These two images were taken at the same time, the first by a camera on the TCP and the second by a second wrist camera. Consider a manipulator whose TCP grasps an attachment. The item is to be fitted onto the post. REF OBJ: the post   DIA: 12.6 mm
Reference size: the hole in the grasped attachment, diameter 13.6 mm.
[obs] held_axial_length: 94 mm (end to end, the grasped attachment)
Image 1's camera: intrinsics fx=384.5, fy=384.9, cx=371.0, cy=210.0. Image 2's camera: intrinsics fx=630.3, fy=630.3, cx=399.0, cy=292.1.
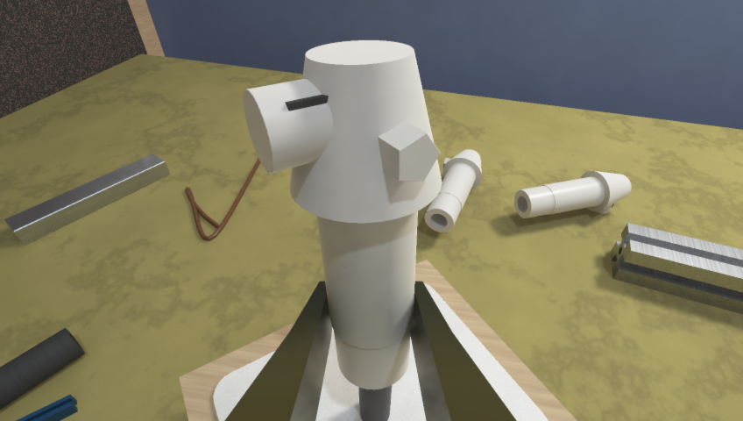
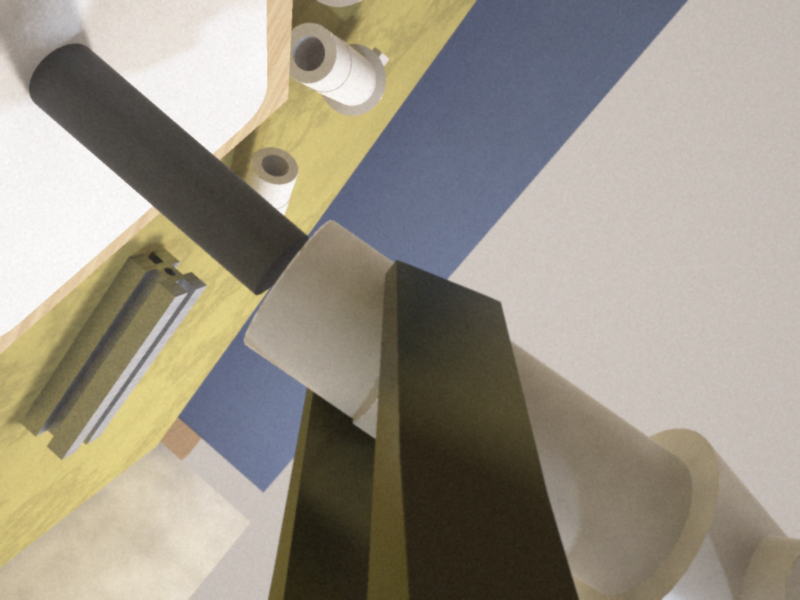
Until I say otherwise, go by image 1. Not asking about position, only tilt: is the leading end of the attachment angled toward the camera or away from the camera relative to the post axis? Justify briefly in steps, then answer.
Leading end at [373, 356]
50 mm back along its center line: [368, 235]
If it were straight, that would be at [374, 251]
The difference has a component of 17.0 px away from the camera
At about 2.91 px/mm, that's 17.0 / 2.91 = 5.8 mm
Its tail end leans asin(5.8 / 50) = 7° that way, so its leading end points toward the camera
Final answer: Toward
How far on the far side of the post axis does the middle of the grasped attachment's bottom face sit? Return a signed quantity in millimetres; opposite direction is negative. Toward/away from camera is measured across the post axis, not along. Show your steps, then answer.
Image 1: leading end at [373, 356], post at [375, 353]
Image 2: leading end at [288, 281], post at [282, 265]
Let g be the gap along the axis, d the offset away from image 1's camera, and s the offset to the right in image 1
s ≈ -0.7 mm
In image 1 it looks -0.7 mm out along the axis: 0.48 g + 0.88 d = -0.7
In image 2 it looks 2.4 mm out along the axis: 0.98 g + 0.15 d + 0.14 s = 2.4
Solving: g = 2.9 mm, d = -2.4 mm
Final answer: -2.4
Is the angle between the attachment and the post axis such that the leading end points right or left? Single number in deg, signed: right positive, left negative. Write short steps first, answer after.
Leading end at [373, 356]
50 mm back along its center line: [368, 235]
If it were straight, that would be at [374, 251]
The difference has a component of 6.6 px left
At about 4.03 px/mm, that's 6.6 / 4.03 = 1.6 mm
Its tail end leans asin(1.6 / 50) = 2° that way, so its leading end points right
Final answer: 2
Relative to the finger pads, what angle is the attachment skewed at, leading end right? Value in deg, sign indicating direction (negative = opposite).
2
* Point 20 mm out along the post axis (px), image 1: [376, 320]
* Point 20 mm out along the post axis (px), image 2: [377, 347]
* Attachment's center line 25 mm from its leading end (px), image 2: [420, 372]
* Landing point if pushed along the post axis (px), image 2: [275, 269]
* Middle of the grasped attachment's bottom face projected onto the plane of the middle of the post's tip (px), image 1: [373, 360]
